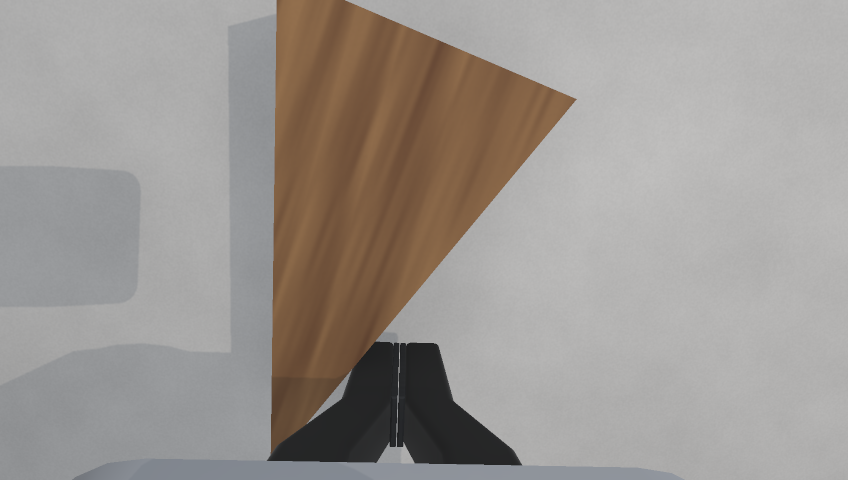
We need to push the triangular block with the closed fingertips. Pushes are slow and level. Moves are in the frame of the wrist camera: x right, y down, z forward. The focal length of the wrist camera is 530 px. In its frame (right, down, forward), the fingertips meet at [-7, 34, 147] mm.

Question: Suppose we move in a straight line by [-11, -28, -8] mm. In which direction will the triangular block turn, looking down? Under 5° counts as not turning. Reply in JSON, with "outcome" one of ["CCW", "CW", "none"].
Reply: {"outcome": "CW"}
